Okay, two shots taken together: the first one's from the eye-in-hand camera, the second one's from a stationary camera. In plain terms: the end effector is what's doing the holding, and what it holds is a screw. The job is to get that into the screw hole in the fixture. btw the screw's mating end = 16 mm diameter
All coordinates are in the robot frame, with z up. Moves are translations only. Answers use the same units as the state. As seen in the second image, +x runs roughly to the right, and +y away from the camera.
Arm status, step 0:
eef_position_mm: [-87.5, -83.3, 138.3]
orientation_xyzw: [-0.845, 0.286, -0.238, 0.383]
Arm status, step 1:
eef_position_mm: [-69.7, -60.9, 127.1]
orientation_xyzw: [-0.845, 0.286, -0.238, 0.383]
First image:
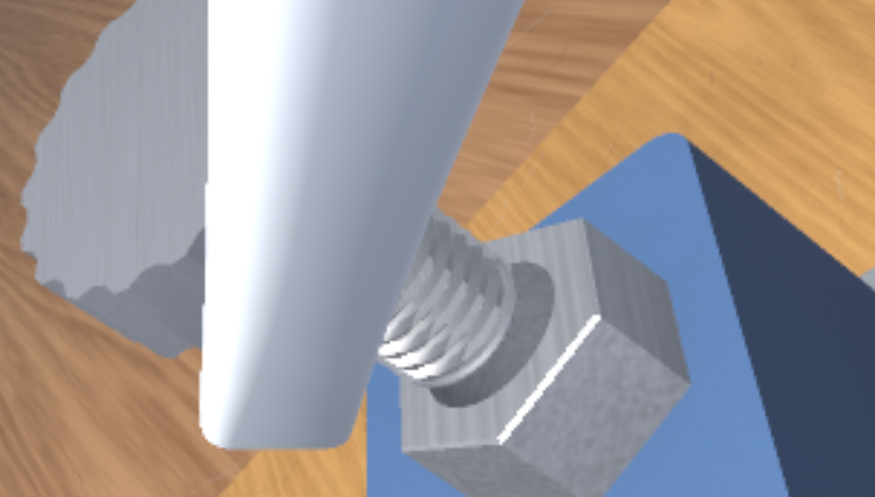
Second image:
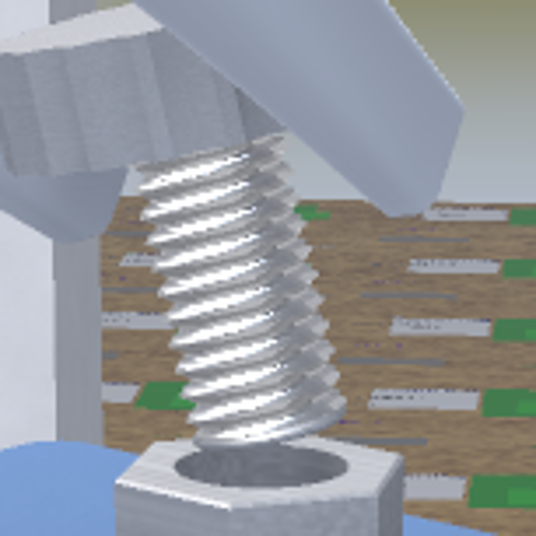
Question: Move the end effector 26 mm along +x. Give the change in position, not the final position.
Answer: [26.0, 0.0, 0.0]

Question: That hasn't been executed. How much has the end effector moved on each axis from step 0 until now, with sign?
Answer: [17.8, 22.4, -11.2]

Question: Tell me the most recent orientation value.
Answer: [-0.845, 0.286, -0.238, 0.383]
